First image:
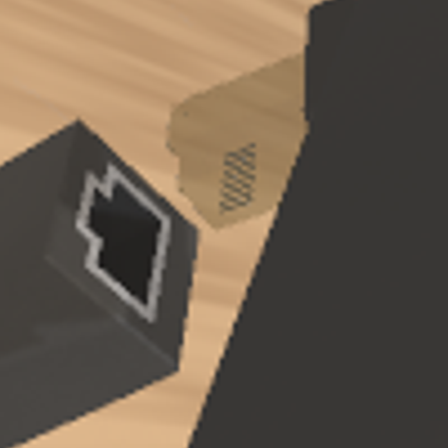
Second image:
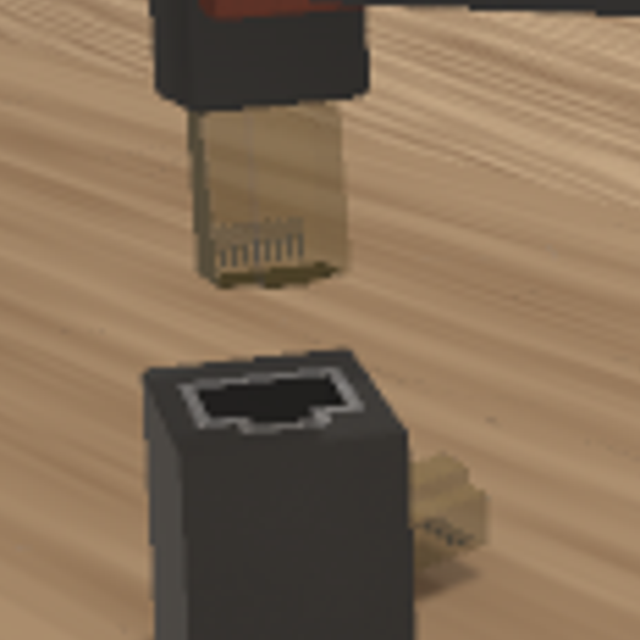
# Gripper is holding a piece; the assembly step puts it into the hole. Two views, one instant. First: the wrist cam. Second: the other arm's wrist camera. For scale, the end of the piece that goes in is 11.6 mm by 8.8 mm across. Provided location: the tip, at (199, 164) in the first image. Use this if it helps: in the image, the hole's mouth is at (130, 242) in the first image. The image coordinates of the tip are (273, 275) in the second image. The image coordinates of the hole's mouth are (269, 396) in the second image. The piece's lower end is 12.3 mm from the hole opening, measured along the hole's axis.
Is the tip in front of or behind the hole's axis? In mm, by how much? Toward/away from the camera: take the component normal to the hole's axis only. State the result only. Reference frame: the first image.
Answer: in front, 2.1 mm
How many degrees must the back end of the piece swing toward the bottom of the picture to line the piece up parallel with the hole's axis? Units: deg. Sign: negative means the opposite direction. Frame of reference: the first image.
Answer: -7
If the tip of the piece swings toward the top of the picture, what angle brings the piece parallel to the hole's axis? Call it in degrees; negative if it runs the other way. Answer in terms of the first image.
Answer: -7
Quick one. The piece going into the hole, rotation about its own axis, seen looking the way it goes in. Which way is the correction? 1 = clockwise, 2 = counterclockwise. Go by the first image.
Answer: 1
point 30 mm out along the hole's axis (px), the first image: (377, 107)
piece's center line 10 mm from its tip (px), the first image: (292, 128)
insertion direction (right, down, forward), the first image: [-0.80, 0.48, 0.36]
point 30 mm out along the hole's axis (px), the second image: (255, 59)
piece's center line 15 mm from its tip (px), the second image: (261, 97)
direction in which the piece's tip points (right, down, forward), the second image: [0.07, 1.00, 0.00]
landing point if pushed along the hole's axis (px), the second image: (279, 415)
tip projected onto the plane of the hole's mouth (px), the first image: (102, 217)
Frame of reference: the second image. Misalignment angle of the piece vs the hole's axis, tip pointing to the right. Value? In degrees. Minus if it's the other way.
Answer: +1
